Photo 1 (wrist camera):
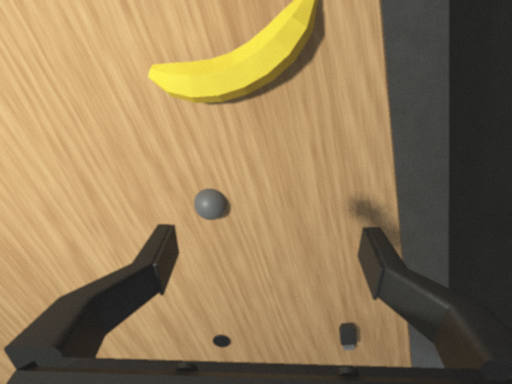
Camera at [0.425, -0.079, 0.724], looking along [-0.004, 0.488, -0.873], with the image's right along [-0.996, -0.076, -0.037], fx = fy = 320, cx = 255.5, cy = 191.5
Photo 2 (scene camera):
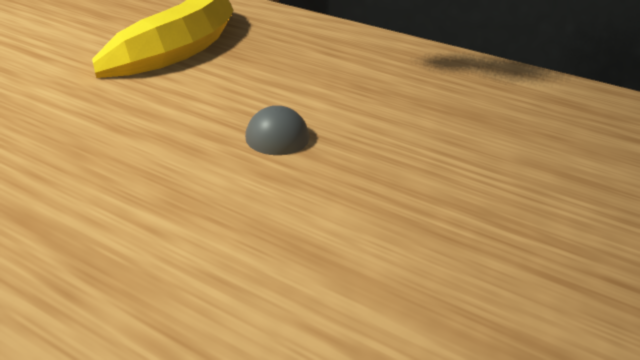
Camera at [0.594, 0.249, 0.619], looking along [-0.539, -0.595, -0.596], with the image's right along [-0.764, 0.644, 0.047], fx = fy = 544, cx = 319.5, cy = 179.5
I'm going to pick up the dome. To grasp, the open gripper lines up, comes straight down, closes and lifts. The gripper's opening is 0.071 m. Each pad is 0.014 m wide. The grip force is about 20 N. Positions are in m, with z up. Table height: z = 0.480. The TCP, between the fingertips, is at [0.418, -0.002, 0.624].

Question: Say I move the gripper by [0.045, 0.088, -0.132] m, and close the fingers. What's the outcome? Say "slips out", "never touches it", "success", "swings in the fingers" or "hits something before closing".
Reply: slips out

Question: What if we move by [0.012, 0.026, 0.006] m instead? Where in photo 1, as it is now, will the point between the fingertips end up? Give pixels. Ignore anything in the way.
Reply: [233, 297]

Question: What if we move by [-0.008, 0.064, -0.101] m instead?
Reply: [270, 225]

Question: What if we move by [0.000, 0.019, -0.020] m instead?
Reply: [264, 246]
